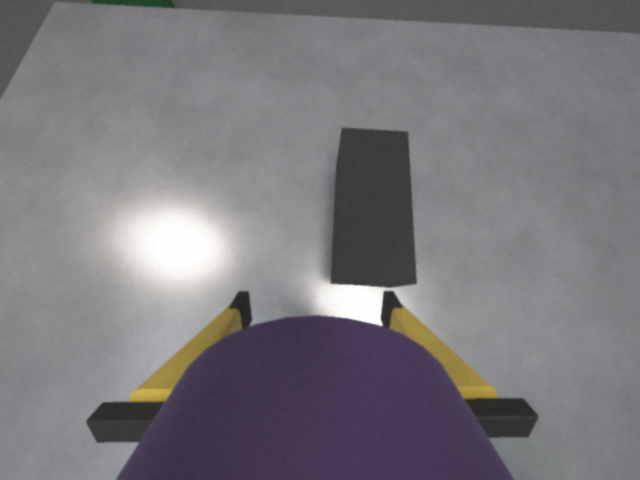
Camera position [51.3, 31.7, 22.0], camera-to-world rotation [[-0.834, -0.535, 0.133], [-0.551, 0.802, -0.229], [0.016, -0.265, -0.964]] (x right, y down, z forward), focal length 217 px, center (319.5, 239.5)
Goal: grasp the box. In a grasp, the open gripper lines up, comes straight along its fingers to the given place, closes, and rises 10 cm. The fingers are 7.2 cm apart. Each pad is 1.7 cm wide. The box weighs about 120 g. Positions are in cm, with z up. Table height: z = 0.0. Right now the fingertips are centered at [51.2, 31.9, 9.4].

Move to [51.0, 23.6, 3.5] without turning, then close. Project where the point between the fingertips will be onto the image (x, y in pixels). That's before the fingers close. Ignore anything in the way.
[369, 224]

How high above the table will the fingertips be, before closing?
3.5 cm

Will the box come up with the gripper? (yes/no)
yes
